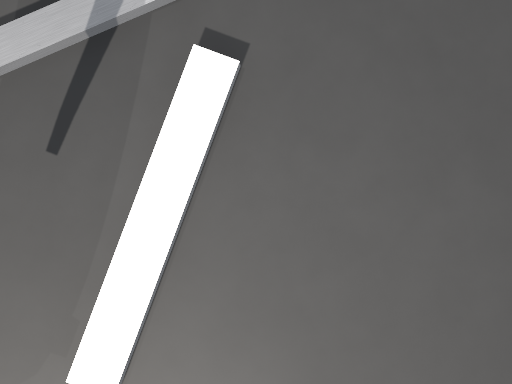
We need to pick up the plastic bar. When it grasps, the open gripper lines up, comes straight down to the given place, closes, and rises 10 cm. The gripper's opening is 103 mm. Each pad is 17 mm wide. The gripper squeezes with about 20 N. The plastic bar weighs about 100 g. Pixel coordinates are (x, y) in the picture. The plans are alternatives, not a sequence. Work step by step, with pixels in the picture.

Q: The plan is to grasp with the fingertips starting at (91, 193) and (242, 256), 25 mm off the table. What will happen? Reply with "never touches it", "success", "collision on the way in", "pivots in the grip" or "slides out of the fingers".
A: Way in: clear.
Between the pads: nothing. They close 10 mm short of it.
Answer: never touches it

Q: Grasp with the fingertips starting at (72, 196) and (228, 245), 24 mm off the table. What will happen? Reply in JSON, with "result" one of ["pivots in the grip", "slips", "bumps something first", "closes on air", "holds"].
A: Way in: clear.
Between the pads: nothing. They close 9 mm short of it.
Answer: {"result": "closes on air"}

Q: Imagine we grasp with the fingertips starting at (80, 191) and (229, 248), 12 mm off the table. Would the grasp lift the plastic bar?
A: Way in: clear.
The fingers overlap it by 3 mm from their tips.
Width at the pads: 31 mm
Once gripped, the pads press on it head-on.
Weight: about 100 g
Center of mass: (155, 220), 0 mm horizontally from the middle of where it's gripped
The pads can hold that.
Answer: Yes

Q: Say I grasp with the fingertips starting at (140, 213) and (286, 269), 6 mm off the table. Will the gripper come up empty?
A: Way in: a finger hits the plastic bar at (133, 225).
Answer: Yes.

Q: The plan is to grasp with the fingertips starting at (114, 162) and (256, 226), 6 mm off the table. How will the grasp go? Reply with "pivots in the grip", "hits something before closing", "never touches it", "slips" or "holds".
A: Way in: clear.
The fingers overlap it by 9 mm from their tips.
Width at the pads: 31 mm
Once gripped, the pads press on it head-on.
Weight: about 100 g
Center of mass: (155, 220), 24 mm horizontally from the middle of where it's gripped
The pads can hold that.
Answer: holds

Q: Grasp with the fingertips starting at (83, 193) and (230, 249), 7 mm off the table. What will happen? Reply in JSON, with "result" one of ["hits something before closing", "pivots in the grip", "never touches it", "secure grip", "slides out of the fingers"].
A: Way in: clear.
The fingers overlap it by 8 mm from their tips.
Width at the pads: 31 mm
Once gripped, the pads press on it head-on.
Weight: about 100 g
Center of mass: (155, 220), 1 mm horizontally from the middle of where it's gripped
The pads can hold that.
Answer: {"result": "secure grip"}

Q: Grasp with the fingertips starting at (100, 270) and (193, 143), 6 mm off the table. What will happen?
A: Way in: a finger hits the plastic bar at (181, 134).
Answer: A finger hits the plastic bar on the way in.

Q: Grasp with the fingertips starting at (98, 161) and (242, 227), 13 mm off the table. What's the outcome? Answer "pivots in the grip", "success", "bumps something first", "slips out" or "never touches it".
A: Way in: clear.
The fingers overlap it by 3 mm from their tips.
Width at the pads: 32 mm
Once gripped, the pads press on it head-on.
Weight: about 100 g
Center of mass: (155, 220), 19 mm horizontally from the middle of where it's gripped
The pads can hold that.
Answer: success
